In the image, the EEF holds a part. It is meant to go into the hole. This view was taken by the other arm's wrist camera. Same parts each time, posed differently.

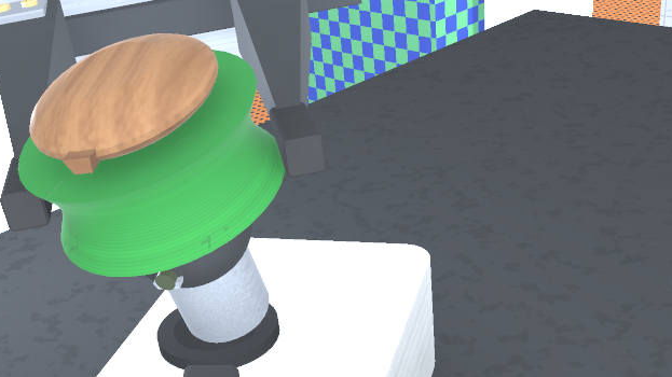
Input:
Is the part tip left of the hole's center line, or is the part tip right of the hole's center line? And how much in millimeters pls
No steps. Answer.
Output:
right, 3 mm

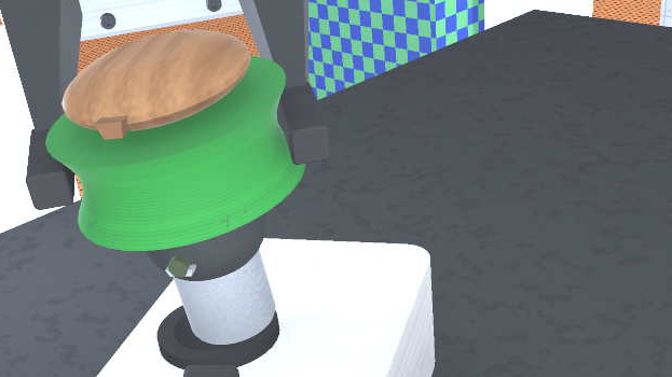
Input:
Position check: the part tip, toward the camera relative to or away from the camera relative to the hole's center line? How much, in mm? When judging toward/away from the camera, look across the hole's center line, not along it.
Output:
toward, 1 mm
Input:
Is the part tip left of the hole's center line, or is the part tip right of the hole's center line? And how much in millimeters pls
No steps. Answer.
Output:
right, 4 mm

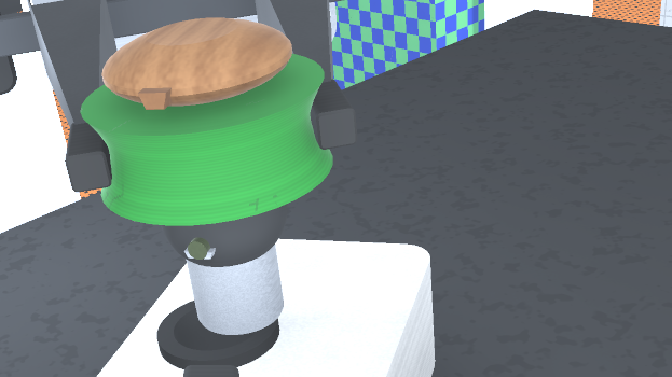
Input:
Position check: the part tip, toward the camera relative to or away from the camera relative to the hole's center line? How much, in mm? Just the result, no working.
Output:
0 mm
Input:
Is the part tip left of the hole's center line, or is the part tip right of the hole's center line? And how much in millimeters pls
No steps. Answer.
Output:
right, 6 mm
